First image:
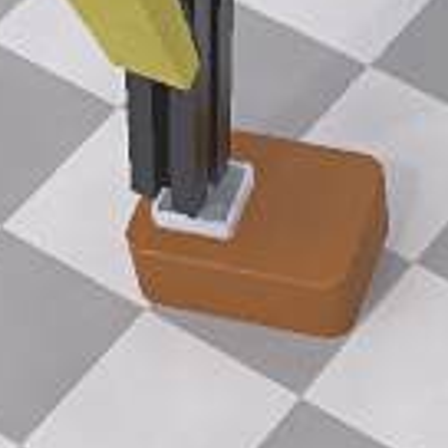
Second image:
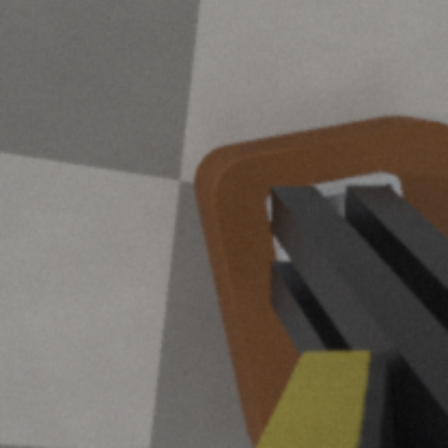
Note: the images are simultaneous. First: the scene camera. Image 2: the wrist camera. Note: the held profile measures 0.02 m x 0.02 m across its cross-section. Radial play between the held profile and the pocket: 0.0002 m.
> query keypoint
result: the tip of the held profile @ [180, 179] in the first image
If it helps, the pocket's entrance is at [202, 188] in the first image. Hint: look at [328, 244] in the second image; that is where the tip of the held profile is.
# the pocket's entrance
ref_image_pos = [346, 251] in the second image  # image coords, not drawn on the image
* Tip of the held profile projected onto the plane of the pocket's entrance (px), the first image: [184, 199]
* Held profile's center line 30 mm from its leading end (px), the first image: [179, 111]
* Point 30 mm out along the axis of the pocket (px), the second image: [393, 281]
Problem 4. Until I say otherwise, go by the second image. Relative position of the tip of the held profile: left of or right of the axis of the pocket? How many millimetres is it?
Left, 5.2 mm
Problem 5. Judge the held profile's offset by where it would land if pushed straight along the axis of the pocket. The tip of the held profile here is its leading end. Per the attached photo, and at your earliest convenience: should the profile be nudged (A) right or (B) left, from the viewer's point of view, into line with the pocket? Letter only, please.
A
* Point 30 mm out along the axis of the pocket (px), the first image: [186, 117]
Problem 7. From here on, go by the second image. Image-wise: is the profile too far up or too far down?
Too far up
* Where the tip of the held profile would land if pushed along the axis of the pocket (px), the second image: [317, 237]
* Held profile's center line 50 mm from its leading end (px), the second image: [420, 357]
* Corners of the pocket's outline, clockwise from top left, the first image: [179, 154], [247, 167], [225, 222], [156, 209]
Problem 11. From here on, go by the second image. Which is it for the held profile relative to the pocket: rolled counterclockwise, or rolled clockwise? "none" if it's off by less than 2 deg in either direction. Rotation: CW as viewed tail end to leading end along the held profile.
Clockwise
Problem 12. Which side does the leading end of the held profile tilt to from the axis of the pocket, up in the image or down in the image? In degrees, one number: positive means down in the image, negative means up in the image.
-9
